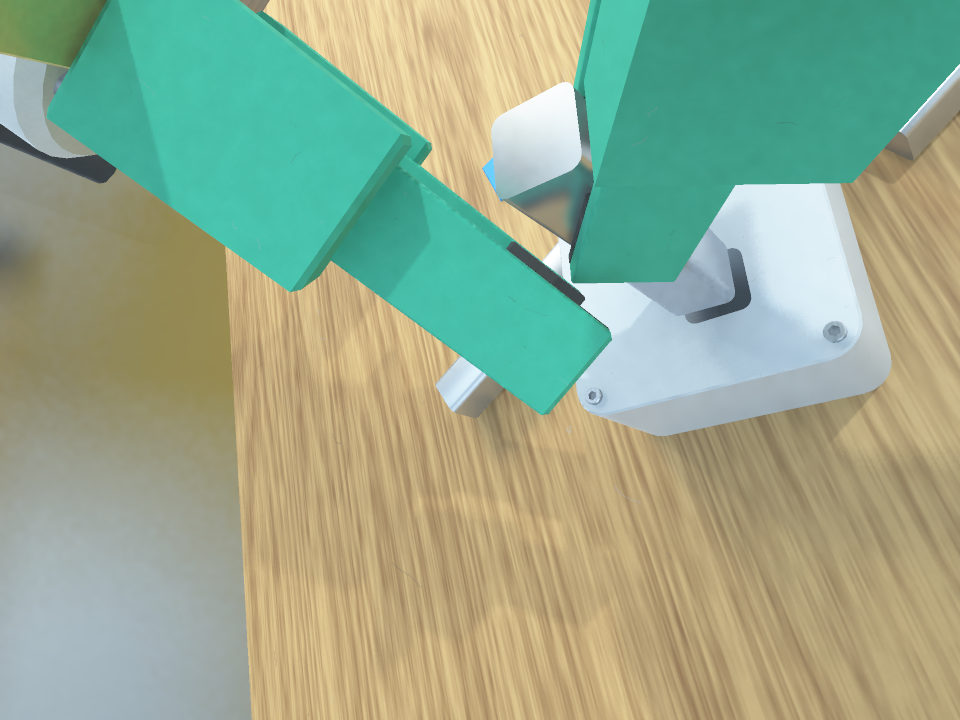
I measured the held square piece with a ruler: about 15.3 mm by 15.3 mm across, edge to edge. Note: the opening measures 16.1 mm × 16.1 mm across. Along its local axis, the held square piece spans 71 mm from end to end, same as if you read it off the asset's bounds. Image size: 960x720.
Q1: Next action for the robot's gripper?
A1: Swing the held square piece's rear end 2 deg up in the image, pivoting on its tip. Shift the held square piece 1.1 mm right. Then push it straight in.
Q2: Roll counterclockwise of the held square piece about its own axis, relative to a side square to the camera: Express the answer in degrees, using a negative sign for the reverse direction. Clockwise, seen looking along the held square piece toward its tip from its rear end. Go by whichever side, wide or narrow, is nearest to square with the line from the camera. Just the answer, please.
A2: -35
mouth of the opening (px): (712, 286)
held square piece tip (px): (698, 279)
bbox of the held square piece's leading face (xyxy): [662, 238, 736, 318]
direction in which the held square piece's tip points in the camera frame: [0.60, 0.20, 0.77]
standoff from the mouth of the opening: 6.7 mm
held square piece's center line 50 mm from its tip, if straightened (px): (591, 189)
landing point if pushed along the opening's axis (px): (708, 287)
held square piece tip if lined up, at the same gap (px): (702, 277)
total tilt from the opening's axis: 3 deg
